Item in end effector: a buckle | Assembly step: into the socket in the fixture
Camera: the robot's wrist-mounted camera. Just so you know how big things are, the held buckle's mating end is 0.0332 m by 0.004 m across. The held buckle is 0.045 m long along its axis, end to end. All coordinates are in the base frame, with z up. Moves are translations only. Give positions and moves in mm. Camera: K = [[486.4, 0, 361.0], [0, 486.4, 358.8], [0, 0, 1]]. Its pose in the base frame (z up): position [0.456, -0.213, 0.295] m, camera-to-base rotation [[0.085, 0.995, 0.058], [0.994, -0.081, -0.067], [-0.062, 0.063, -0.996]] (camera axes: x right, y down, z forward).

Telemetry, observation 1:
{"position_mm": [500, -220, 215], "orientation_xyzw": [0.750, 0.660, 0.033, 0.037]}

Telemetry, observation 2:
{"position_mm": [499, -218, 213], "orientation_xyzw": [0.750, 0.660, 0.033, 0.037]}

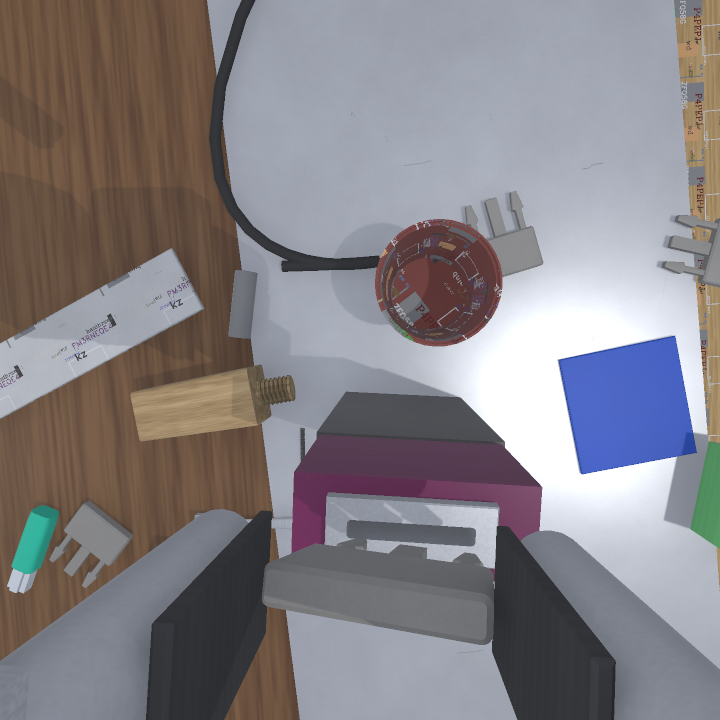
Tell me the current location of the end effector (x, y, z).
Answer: [499, -218, 213]
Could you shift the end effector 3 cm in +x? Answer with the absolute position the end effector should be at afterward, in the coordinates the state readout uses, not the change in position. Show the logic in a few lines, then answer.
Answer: Now at [499, -218, 213]
Move by [30, 0, 0]
x: 499 + 30 = 529
y: -218 + 0 = -218
z: 213 + 0 = 213
Final answer: [529, -218, 213]
